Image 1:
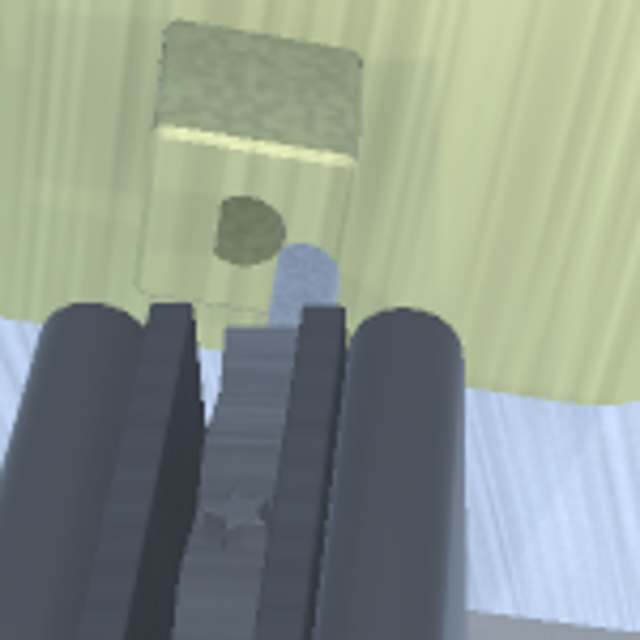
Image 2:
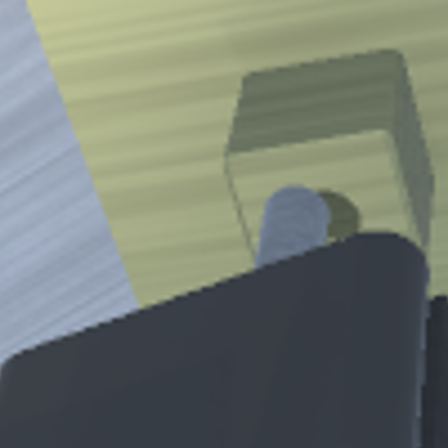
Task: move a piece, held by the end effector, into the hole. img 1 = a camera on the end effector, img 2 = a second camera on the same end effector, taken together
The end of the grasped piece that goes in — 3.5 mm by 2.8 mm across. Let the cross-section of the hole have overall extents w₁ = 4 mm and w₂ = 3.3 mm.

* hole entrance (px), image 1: (243, 231)
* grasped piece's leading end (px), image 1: (303, 273)
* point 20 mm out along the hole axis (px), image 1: (220, 502)
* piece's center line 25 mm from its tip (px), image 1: (248, 633)
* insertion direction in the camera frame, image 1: [-0.04, -0.69, 0.72]
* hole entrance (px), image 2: (325, 221)
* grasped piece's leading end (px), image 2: (296, 211)
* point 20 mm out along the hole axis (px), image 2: (291, 435)
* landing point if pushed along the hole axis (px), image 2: (302, 178)
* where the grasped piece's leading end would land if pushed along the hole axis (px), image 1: (305, 231)
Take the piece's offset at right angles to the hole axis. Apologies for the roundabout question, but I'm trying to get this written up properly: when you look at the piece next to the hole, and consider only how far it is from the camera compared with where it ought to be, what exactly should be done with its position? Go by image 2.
Move it farther from the camera
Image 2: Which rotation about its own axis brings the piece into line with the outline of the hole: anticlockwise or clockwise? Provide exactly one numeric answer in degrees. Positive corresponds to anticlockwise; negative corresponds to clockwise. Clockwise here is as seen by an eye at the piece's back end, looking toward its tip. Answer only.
-12
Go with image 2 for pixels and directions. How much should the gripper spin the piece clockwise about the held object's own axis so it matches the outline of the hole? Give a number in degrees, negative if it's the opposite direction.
12
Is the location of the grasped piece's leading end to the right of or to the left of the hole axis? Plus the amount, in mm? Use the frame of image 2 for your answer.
left, 1.7 mm
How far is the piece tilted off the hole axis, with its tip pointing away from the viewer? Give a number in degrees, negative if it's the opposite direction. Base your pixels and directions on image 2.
-3
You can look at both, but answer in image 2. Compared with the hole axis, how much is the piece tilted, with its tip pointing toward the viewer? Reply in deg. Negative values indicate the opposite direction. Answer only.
3
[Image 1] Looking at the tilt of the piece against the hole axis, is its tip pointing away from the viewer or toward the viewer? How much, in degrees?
away, 1 deg
